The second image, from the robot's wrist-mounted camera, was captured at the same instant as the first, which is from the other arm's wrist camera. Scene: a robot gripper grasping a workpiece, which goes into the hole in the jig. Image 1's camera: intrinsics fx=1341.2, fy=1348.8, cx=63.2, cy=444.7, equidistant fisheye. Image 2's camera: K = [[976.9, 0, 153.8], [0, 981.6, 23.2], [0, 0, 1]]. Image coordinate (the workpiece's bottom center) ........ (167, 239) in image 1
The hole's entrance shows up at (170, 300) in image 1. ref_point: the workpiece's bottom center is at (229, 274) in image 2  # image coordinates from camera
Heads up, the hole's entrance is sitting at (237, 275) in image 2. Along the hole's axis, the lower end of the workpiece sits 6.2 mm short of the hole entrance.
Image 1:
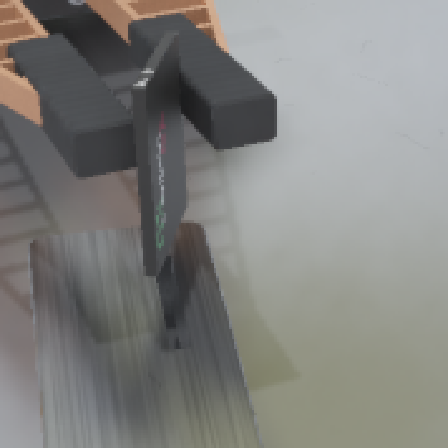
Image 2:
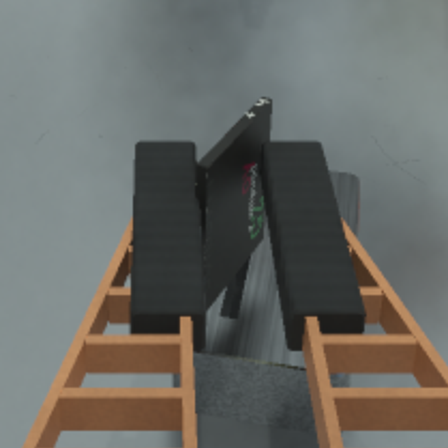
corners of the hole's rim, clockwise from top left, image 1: (151, 256), (170, 254), (191, 347), (170, 350)
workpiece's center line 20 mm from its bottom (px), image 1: (160, 129)
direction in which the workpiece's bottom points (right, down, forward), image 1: [0.09, 0.79, 0.61]
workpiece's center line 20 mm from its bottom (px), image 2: (233, 186)
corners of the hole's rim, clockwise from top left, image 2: (238, 237), (254, 239), (237, 319), (219, 316)
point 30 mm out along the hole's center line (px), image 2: (246, 140)
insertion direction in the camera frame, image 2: [-0.02, 0.92, 0.39]
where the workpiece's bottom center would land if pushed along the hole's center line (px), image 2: (228, 302)
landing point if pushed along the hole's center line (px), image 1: (168, 270)
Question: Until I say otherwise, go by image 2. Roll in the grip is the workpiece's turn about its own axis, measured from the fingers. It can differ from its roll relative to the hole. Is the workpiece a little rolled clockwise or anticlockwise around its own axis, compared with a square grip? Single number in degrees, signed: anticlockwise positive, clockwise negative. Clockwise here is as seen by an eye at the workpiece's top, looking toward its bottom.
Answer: -32
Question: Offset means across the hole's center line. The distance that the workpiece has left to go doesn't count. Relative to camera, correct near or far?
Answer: Far
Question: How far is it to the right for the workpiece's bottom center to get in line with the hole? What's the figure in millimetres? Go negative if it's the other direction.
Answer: 1.6
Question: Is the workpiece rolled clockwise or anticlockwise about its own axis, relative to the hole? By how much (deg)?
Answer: 19° clockwise
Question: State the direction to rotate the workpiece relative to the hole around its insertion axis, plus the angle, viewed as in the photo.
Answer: counterclockwise, 19°
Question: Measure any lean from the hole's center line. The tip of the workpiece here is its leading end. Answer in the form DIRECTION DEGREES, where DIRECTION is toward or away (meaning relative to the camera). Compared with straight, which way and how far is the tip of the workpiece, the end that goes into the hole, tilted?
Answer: away 5
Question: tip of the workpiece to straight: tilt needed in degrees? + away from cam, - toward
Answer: -5°
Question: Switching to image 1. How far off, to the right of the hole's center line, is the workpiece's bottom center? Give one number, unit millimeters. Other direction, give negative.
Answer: -0.1
